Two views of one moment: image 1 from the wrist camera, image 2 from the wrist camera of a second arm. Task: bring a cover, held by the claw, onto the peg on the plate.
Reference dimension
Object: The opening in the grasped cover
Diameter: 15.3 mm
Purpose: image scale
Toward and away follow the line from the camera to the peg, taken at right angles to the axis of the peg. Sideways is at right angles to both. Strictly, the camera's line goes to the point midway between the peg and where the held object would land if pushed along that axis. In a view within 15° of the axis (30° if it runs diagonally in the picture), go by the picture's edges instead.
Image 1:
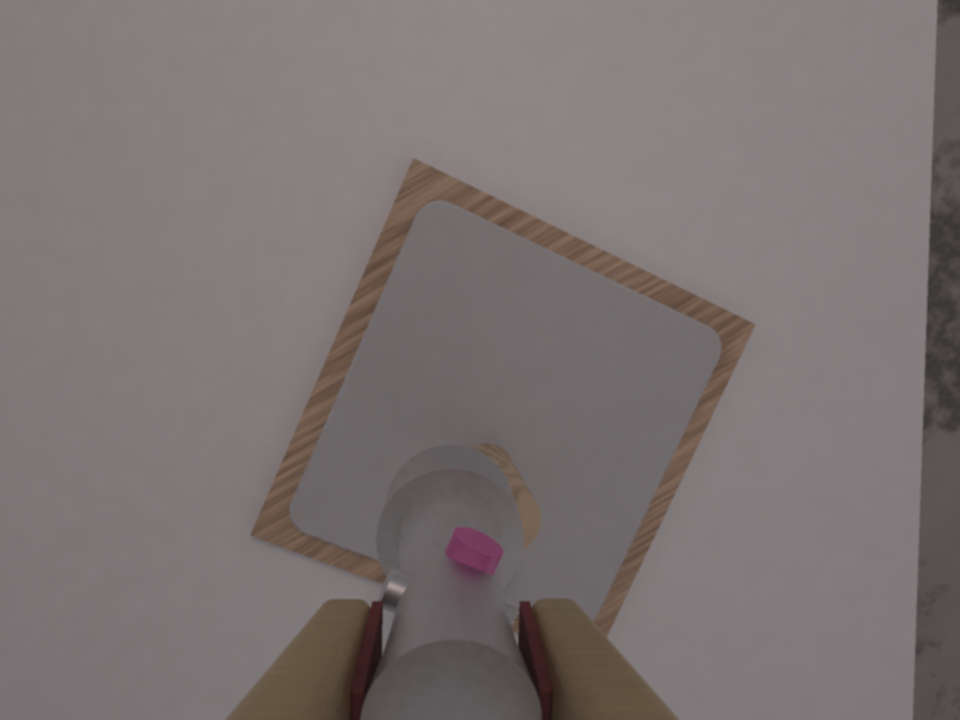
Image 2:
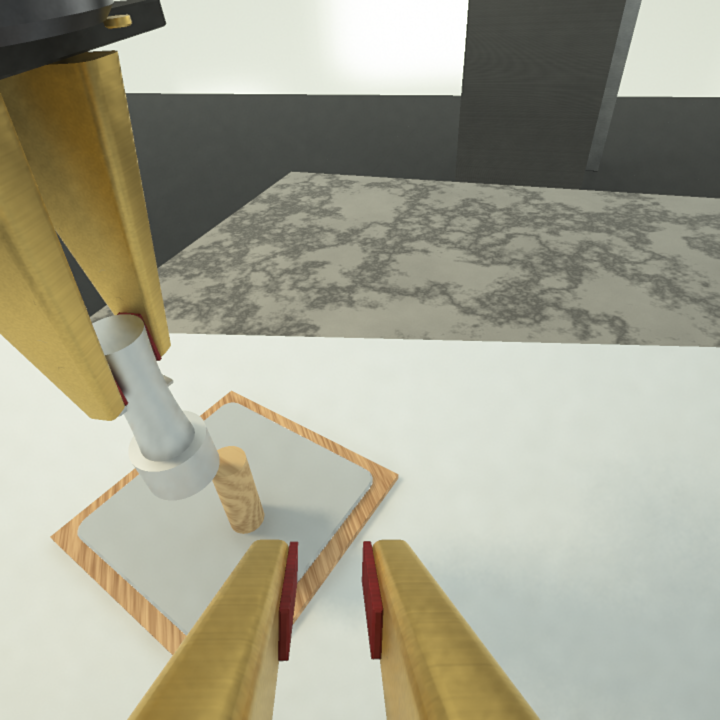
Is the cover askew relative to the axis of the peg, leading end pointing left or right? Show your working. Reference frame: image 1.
Leading end at [450, 506]
50 mm back along its center line: [451, 654]
If it were straight, that would be at [475, 656]
The difference has a component of 22.5 px left
At about 8.69 px/mm, that's 22.5 / 8.69 = 2.6 mm
Its tail end leans asin(2.6 / 50) = 3° that way, so its leading end points right
So: right
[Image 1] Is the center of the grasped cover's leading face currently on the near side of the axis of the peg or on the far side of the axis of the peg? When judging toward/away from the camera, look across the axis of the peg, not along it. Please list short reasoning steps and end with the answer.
Image 1: leading end at [450, 506], peg at [508, 520]
Image 2: leading end at [184, 469], peg at [226, 461]
Let g be the gap along the axis, d the offset away from image 1's camera, and s the offset to the right in image 1
s ≈ -10.7 mm
In image 1 it looks -6.9 mm out along the axis: 0.39 g + 0.92 d + 0.09 s = -6.9
In image 2 it looks 2.9 mm out along the axis: 0.67 g - 0.26 d + 0.69 s = 2.9
Solving: g = 11.0 mm, d = -11.1 mm
So: near side
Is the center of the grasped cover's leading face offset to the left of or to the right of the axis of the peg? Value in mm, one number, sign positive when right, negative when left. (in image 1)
-10.7
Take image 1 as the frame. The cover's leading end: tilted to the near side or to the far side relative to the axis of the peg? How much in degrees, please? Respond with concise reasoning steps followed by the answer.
Leading end at [450, 506]
50 mm back along its center line: [451, 654]
If it were straight, that would be at [475, 656]
The difference has a component of 9.3 px to the near side
At about 7.94 px/mm, that's 9.3 / 7.94 = 1.2 mm
Its tail end leans asin(1.2 / 50) = 1° that way, so its leading end points to the far side
So: far side, 1°
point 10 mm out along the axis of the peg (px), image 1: [515, 539]
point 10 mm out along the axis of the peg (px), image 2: [220, 443]
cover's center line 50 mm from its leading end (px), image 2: [127, 366]
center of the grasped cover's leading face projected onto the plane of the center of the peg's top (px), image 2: [192, 487]
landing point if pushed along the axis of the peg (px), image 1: [447, 488]
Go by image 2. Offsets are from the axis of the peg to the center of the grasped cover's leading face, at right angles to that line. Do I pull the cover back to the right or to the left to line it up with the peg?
right
